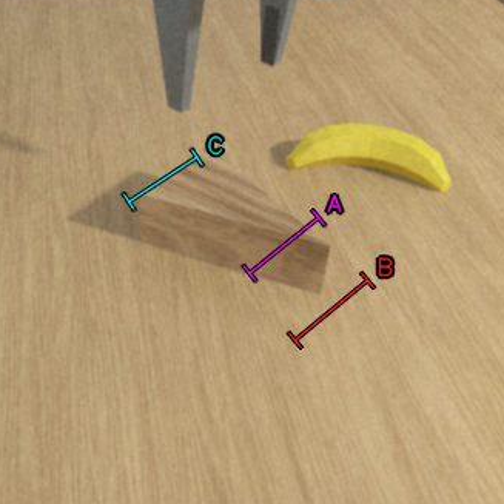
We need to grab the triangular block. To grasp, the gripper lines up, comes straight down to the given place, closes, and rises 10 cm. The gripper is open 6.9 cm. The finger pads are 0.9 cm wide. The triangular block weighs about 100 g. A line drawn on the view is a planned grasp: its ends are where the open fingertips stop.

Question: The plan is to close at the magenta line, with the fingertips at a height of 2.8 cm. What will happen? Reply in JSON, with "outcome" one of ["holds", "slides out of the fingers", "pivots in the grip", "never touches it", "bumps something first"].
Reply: {"outcome": "holds"}
